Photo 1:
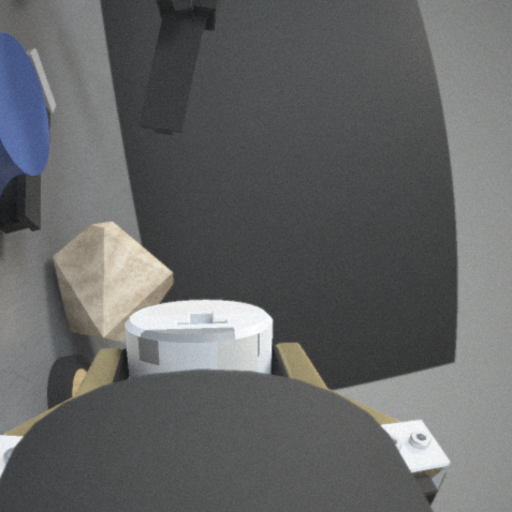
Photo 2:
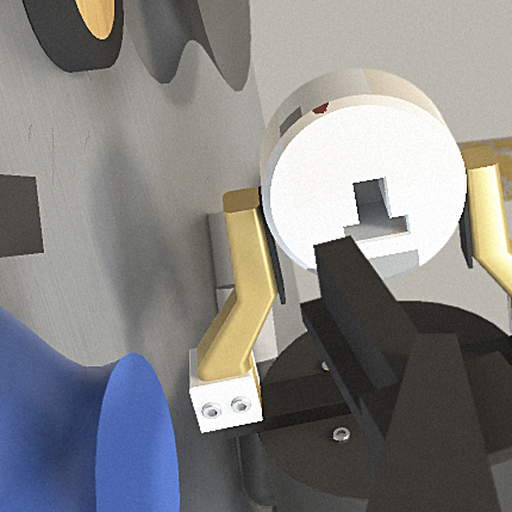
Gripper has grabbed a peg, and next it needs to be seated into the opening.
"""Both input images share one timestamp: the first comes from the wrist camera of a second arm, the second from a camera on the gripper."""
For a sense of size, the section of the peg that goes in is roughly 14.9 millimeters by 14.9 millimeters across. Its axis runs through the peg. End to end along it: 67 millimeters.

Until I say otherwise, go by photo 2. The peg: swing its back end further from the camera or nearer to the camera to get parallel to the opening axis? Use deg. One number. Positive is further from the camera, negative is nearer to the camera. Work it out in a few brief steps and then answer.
Leading end at (336, 275)
30 mm back along its center line: (394, 365)
If it were straight, that would be at (354, 366)
The difference has a component of 12.0 px further from the camera
At about 5.43 px/mm, that's 12.0 / 5.43 = 2.2 mm
Its back end leans asin(2.2 / 30) = 4° that way, so its leading end points nearer to the camera
So: -4
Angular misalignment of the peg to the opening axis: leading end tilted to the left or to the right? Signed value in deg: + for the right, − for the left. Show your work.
Leading end at (336, 275)
30 mm back along its center line: (394, 365)
If it were straight, that would be at (354, 366)
The difference has a component of 39.0 px to the right
At about 6.45 px/mm, that's 39.0 / 6.45 = 6.0 mm
Its back end leans asin(6.0 / 30) = 12° that way, so its leading end points to the left
So: -12
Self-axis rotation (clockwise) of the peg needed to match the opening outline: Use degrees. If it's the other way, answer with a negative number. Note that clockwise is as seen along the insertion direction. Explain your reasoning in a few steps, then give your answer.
Across its leading end, its midline runs from (296, 286) to (375, 265)
Matched to the opening, that would run from (297, 287) to (375, 264)
So it's rolled about 1° clockwise
So: -1
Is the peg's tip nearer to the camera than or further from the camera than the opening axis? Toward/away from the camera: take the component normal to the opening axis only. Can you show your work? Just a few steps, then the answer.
Photo 2: leading end at (336, 275), opening at (372, 210)
Photo 1: leading end at (162, 131), opening at (200, 317)
Let g be the gap along the axis, d the offset away from photo 2's camera, and s the offset to the right in photo 2
s ≈ -10.4 mm
In photo 2 it looks 9.5 mm out along the axis: 0.43 g + 0.9 d + 0.04 s = 9.5
In photo 1 it looks 67.4 mm out along the axis: 0.97 g - 0.25 d + 0.02 s = 67.4
Solving: g = 64.6 mm, d = -19.8 mm
So: nearer
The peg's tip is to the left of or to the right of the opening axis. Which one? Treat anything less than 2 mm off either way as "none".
left
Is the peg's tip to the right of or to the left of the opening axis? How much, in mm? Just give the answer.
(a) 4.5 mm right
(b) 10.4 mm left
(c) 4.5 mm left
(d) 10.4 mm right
b
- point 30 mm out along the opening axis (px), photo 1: (198, 225)
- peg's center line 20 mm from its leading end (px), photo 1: (173, 80)
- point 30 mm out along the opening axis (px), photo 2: (389, 266)
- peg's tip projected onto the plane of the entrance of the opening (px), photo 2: (312, 147)
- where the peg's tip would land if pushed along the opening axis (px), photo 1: (169, 305)
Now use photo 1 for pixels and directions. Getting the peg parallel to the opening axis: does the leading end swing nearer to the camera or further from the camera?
nearer
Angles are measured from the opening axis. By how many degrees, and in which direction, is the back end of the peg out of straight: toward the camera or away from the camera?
4°, toward the camera
